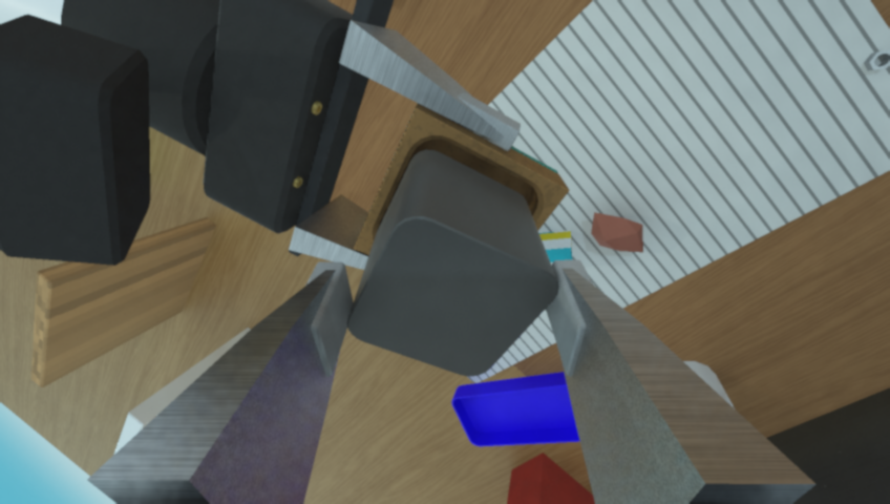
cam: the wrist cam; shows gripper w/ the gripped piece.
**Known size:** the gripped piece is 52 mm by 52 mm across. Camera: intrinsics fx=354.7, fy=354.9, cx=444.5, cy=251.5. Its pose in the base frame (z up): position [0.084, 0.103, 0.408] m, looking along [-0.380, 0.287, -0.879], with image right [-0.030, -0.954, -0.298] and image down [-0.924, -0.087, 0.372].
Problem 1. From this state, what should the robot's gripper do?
Move the gripped piece 2.7 mm to the right. Then push it straight in.
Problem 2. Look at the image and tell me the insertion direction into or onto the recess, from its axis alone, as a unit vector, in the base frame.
[0.20, 0.27, -0.94]
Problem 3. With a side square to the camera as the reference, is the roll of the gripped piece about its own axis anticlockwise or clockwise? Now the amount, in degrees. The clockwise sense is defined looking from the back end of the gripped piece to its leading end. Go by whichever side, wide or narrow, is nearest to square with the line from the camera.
clockwise, 27.2 degrees
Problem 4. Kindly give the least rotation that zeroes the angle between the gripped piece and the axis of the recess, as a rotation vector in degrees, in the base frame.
[0, 0, 0]
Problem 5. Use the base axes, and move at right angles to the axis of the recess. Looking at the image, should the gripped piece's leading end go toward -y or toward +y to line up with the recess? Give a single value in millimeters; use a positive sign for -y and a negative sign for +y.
+2.5
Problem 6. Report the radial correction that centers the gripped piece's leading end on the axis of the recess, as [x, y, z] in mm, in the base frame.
[-0.5, -2.5, -0.8]
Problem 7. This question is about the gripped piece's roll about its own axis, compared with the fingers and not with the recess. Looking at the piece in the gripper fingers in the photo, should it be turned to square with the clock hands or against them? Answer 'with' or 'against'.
against
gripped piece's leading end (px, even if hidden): (449, 223)
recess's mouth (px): (455, 221)
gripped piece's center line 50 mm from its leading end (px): (448, 303)
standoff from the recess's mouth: 2.6 mm
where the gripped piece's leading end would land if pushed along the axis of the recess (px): (449, 220)
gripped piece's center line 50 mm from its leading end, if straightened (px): (448, 303)
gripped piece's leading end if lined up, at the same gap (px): (455, 224)
